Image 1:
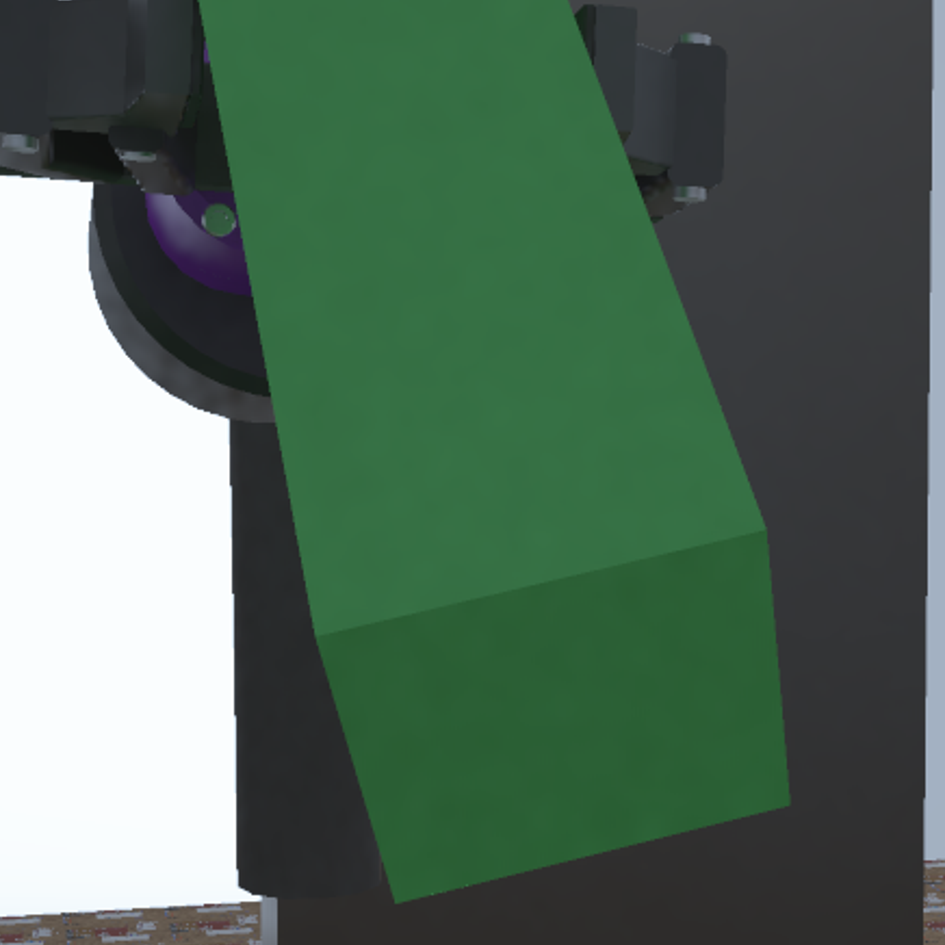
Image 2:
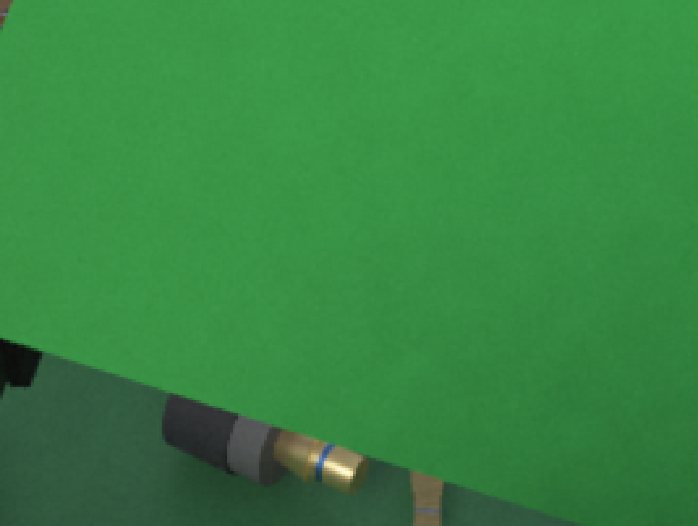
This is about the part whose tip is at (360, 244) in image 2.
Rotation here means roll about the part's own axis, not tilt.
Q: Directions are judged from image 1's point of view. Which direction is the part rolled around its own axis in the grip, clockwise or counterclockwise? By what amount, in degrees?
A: counterclockwise, 17°
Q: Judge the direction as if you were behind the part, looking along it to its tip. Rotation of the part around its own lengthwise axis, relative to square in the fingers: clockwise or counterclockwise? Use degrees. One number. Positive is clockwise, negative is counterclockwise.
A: 17
